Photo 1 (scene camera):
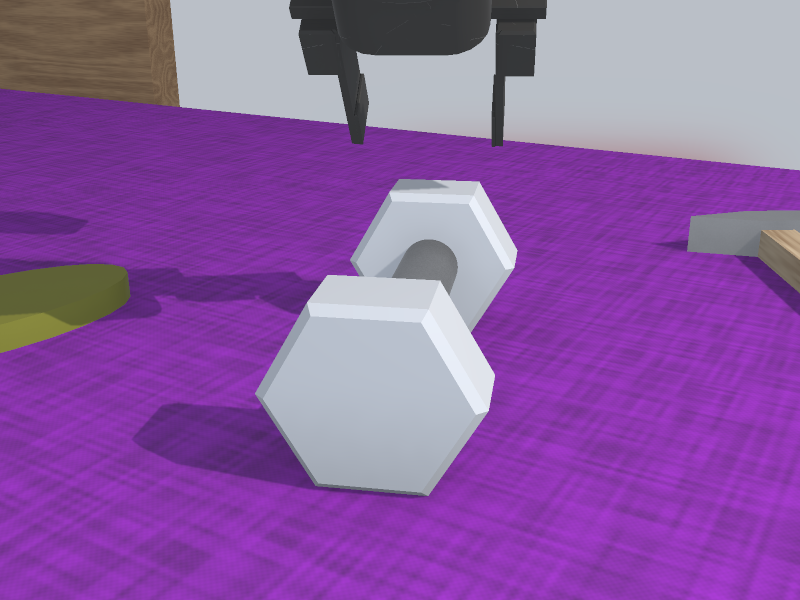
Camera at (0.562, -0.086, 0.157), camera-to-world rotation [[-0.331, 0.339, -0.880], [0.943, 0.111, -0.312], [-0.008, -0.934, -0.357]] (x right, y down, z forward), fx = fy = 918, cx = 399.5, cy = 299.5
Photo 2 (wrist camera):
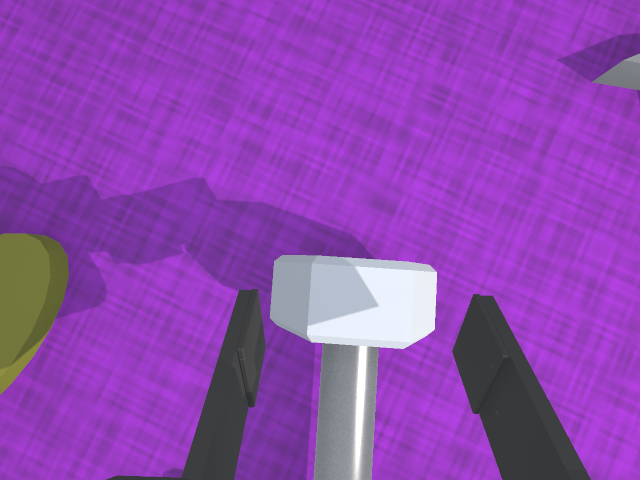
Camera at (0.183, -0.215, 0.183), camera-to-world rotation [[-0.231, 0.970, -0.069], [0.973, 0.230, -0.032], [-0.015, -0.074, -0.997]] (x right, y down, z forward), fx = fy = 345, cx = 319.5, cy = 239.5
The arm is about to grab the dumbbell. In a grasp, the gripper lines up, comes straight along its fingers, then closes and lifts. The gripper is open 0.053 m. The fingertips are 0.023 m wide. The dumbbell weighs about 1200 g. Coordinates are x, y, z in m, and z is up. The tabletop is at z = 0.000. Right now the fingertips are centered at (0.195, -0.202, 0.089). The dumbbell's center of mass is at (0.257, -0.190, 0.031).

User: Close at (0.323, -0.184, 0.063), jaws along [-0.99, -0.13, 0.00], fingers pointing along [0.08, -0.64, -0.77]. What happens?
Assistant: It slips out of the fingers as they lift.
